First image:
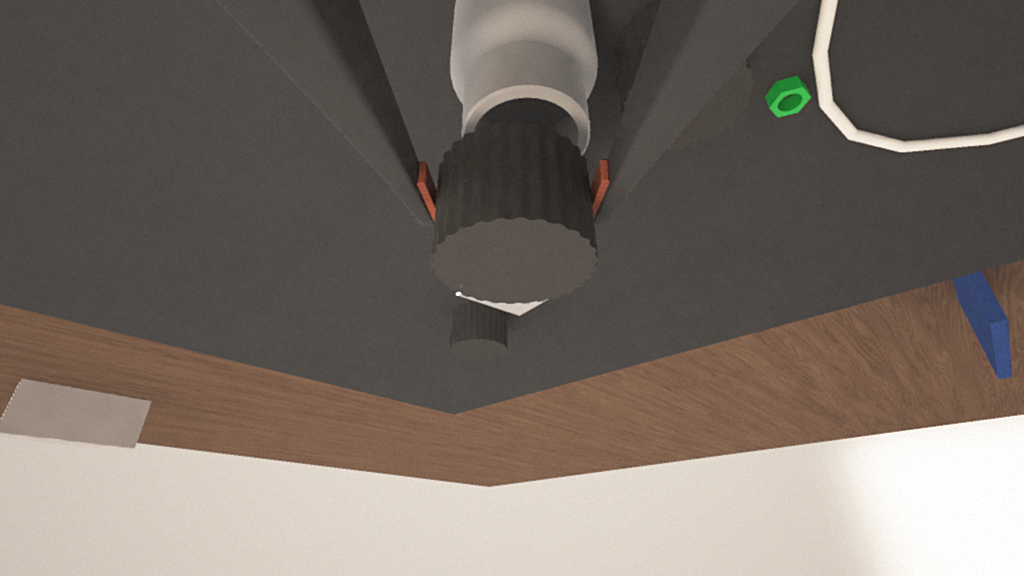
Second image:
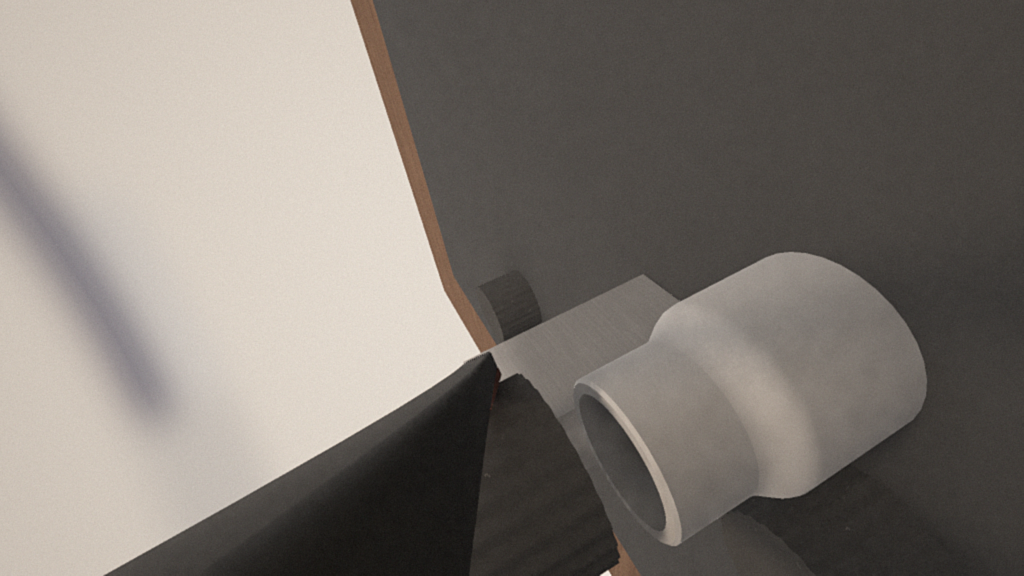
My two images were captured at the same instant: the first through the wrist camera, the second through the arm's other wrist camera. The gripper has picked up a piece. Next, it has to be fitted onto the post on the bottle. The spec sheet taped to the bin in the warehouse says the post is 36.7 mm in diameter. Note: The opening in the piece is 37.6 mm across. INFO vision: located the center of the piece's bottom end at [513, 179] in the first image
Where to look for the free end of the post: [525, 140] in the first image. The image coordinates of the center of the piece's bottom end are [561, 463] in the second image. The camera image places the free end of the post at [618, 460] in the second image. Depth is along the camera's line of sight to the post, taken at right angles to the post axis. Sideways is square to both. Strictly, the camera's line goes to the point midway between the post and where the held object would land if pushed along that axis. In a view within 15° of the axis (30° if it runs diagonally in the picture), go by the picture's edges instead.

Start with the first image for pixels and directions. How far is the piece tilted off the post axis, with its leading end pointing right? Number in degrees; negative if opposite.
0
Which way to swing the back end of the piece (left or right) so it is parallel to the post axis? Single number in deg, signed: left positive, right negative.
0
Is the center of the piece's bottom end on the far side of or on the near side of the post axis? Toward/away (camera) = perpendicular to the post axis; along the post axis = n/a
Far side
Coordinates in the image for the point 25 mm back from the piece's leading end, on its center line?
[514, 253]
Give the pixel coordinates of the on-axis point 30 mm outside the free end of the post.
[528, 226]
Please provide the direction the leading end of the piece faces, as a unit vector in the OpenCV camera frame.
[-0.01, -0.87, 0.49]
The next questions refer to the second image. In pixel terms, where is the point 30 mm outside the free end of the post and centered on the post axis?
[489, 535]
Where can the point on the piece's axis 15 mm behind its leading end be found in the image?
[498, 499]
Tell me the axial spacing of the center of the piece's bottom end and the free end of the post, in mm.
10.5 mm
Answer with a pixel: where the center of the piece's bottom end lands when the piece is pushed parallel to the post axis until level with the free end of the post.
[602, 439]
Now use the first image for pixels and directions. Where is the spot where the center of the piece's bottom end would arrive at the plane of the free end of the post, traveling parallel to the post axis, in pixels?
[512, 151]
